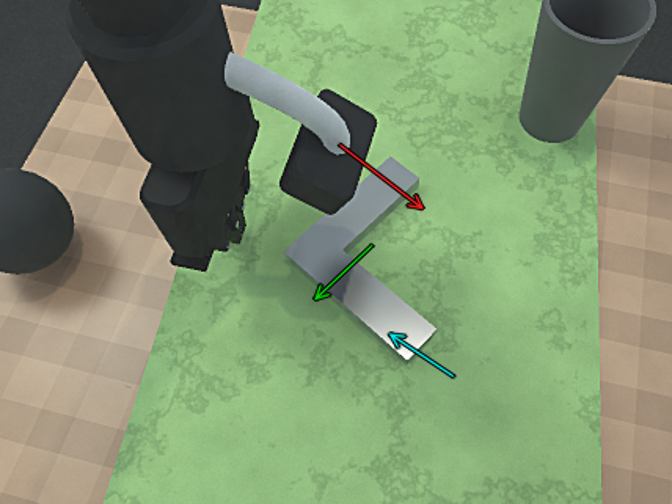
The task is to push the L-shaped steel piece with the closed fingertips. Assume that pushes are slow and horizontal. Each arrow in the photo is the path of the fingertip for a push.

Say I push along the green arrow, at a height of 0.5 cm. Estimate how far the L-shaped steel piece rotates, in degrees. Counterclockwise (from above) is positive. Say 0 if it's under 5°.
0
